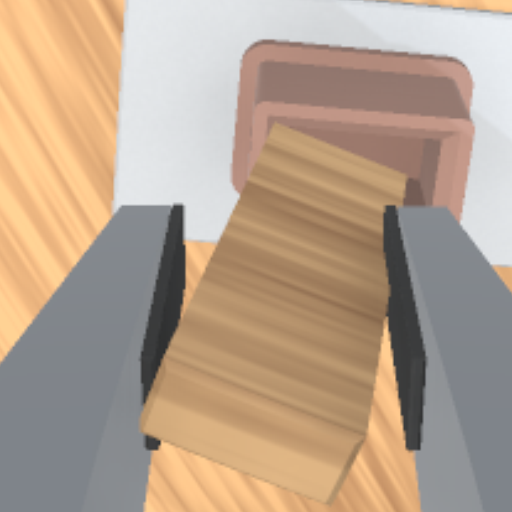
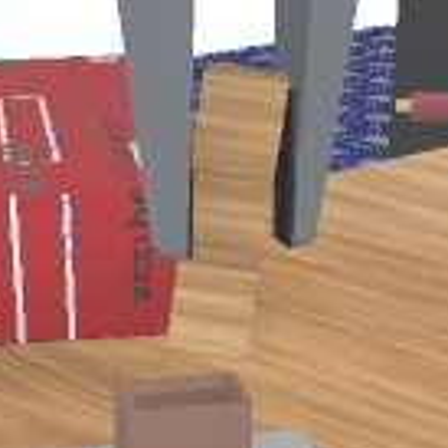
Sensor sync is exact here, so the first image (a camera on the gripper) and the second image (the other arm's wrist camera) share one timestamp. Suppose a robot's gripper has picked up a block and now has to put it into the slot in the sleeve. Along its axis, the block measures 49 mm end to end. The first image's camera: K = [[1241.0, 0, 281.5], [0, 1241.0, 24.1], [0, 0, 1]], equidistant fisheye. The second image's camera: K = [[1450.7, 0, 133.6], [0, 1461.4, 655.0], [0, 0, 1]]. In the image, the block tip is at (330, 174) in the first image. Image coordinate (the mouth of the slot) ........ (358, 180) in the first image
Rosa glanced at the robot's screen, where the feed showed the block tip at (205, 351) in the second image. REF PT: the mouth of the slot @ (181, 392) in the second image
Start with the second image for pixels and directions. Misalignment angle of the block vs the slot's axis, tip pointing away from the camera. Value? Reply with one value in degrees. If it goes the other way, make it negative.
-1.8

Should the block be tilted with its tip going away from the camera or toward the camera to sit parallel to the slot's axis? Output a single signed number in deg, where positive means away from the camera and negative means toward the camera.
1.8

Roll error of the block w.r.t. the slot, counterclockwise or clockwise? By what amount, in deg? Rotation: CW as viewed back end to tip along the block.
clockwise, 14.7°

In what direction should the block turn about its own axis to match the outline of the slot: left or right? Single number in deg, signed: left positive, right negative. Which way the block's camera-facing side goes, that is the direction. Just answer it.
-14.7

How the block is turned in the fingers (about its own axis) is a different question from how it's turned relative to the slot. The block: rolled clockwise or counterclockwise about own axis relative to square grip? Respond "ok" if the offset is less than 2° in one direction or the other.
clockwise

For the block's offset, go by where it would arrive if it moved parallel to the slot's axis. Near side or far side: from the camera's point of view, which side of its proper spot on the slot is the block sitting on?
Near side

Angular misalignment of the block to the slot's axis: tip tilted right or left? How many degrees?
left, 8.2°

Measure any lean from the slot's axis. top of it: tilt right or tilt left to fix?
left

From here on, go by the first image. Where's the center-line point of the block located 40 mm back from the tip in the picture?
(268, 373)

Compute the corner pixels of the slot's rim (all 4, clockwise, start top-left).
(281, 130), (443, 145), (431, 226), (273, 213)

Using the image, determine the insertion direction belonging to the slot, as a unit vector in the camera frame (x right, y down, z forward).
[0.00, -0.26, 0.96]

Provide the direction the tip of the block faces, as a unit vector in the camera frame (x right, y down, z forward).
[0.15, -0.25, 0.96]

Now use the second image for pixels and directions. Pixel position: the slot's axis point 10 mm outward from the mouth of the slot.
(181, 341)

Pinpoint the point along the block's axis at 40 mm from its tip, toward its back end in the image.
(239, 124)

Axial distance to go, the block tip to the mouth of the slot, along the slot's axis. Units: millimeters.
9 mm

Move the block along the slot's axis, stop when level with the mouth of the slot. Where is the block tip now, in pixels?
(205, 398)

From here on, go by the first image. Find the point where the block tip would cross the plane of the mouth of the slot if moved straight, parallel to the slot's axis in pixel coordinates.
(327, 142)

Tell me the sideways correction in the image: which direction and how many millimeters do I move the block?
Right, 3 mm

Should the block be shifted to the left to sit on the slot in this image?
No
